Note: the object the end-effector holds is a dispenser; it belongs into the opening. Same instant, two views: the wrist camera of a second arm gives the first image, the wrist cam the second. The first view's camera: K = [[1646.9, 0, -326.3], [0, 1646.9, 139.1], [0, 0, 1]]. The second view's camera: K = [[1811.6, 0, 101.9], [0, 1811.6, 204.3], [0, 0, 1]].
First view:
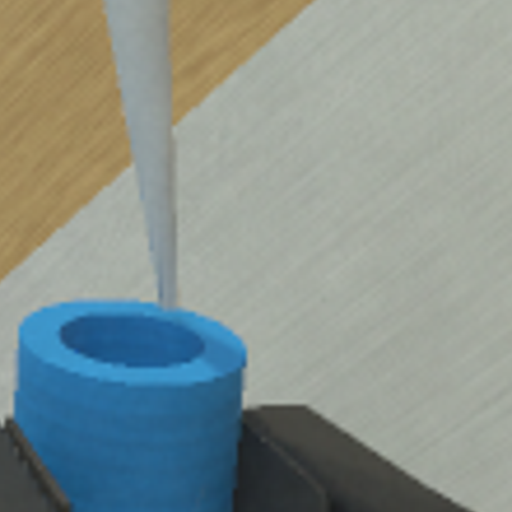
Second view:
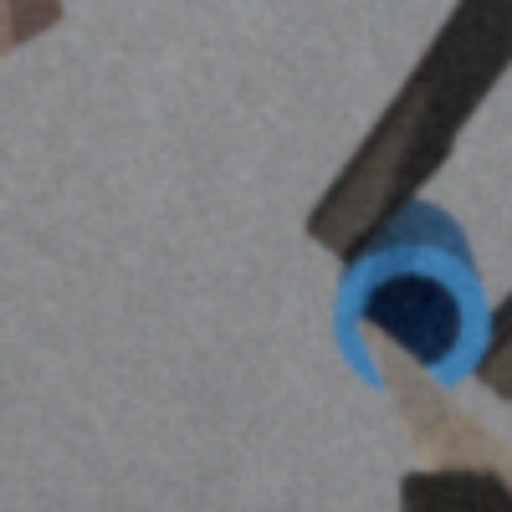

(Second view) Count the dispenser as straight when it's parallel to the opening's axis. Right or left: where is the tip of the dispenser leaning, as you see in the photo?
left

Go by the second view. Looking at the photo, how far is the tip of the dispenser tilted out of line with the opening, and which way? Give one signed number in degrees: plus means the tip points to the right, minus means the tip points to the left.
-12°

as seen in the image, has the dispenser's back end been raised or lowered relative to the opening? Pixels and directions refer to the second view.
it's been lowered.

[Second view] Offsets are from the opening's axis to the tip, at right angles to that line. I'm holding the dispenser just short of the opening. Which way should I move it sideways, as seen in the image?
Right.
